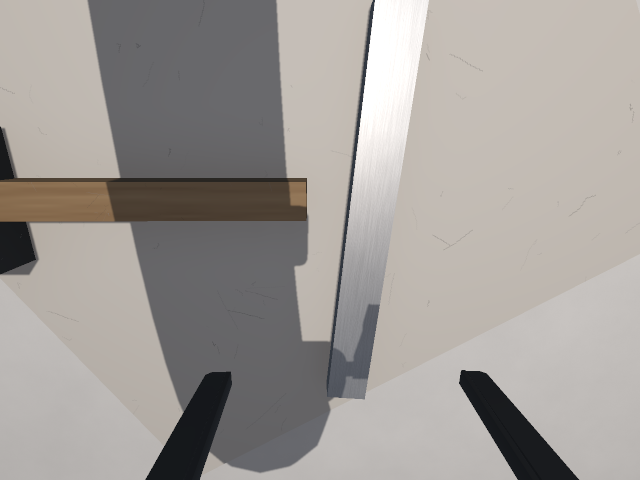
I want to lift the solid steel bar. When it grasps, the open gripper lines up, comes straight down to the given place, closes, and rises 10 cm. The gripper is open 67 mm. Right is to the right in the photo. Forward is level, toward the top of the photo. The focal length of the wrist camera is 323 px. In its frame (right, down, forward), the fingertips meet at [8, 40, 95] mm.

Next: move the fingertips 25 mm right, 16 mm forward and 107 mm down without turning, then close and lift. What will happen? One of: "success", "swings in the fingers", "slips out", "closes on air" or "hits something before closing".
closes on air

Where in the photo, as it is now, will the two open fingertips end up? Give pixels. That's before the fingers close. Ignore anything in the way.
[314, 229] and [426, 230]
